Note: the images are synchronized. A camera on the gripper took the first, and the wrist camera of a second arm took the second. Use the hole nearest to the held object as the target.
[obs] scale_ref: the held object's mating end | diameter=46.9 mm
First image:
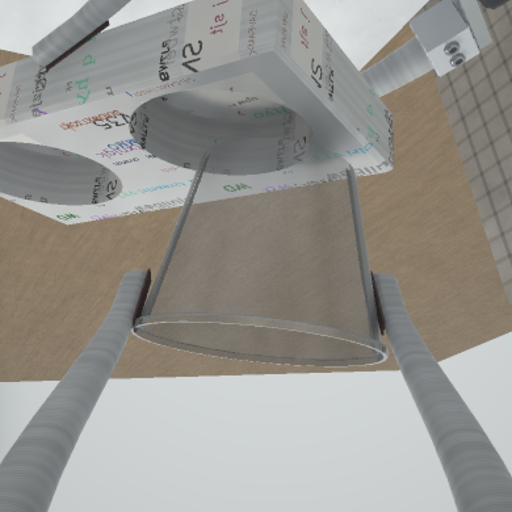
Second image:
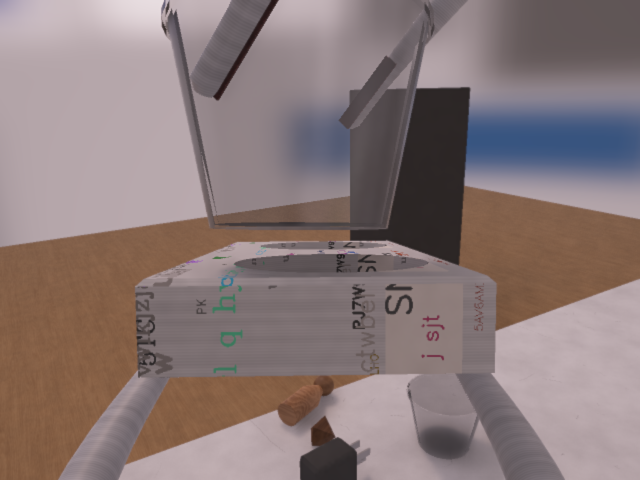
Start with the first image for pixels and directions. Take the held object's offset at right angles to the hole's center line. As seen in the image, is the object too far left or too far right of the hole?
Too far right
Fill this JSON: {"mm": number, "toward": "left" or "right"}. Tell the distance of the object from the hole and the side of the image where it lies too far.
{"mm": 17.5, "toward": "right"}
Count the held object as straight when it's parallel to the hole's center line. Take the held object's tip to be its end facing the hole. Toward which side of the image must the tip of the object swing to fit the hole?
Left
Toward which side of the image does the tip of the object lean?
Right
